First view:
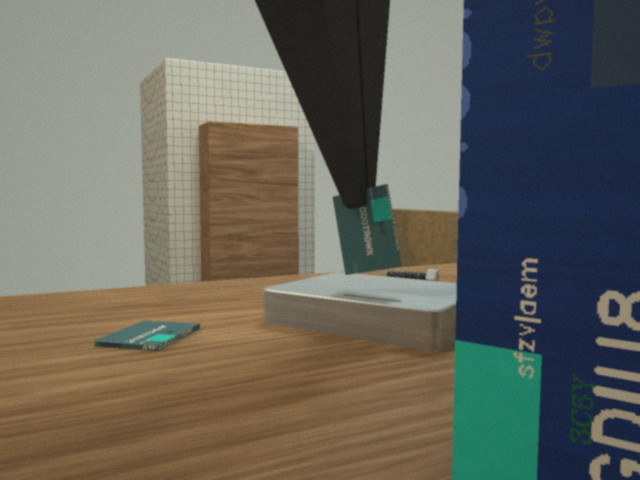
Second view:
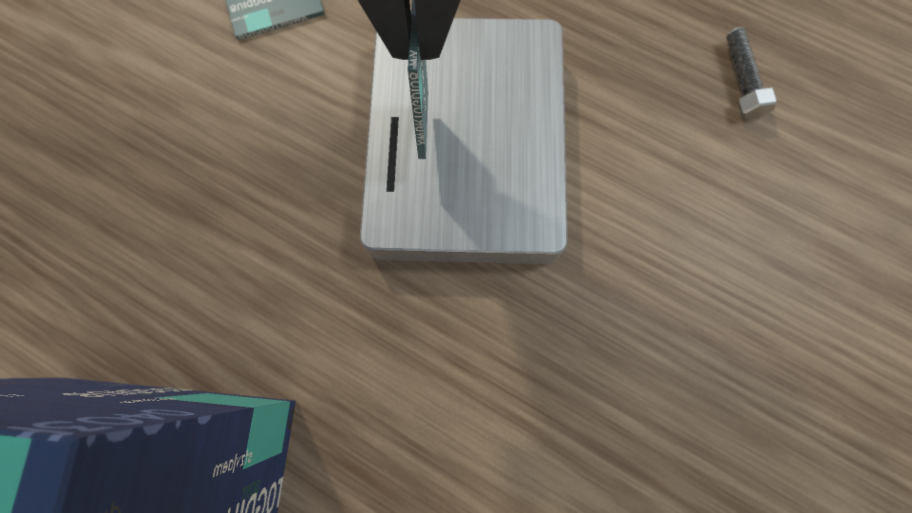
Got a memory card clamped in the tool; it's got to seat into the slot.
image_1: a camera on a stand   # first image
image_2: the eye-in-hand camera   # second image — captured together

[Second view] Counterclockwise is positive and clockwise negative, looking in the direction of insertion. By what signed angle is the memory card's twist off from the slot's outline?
+2°
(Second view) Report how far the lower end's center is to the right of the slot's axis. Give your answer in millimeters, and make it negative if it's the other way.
+10.7
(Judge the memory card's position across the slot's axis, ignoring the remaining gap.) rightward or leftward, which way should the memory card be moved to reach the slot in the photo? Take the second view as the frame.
leftward
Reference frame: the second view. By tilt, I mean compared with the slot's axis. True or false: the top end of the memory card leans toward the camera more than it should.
False
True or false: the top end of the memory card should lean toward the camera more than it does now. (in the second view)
True
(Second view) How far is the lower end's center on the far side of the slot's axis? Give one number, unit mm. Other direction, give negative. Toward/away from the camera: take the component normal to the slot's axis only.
+2.1
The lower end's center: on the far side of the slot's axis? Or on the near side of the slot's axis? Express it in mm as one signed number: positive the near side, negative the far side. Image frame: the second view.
-2.1
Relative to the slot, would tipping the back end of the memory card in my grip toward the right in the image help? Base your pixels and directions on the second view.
No
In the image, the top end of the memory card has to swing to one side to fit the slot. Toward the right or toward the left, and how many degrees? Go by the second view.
Toward the left, 4°
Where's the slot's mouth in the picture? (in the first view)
(371, 298)
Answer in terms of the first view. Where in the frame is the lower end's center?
(372, 271)
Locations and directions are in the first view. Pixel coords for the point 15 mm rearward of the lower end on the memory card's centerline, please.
(366, 233)
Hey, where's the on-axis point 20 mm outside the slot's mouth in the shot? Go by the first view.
(372, 244)
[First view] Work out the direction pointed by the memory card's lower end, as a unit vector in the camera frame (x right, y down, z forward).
[0.16, 0.99, -0.03]
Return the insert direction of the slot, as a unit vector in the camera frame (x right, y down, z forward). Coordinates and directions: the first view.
[0.00, 1.00, 0.09]
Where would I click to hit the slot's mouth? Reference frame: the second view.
(392, 153)
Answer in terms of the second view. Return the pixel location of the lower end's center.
(423, 124)
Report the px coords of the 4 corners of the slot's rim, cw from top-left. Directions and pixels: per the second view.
(391, 116), (399, 116), (394, 191), (386, 191)
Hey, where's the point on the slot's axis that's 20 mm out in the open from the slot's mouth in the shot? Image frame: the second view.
(381, 120)
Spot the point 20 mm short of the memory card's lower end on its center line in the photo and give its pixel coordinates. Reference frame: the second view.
(418, 70)
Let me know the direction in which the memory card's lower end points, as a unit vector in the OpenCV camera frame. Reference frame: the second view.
[0.00, 0.43, 0.90]
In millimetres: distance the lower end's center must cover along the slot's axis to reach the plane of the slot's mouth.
8.6 mm
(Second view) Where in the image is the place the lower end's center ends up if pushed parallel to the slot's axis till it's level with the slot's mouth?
(425, 138)
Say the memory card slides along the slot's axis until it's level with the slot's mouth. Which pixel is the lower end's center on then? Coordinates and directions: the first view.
(372, 292)
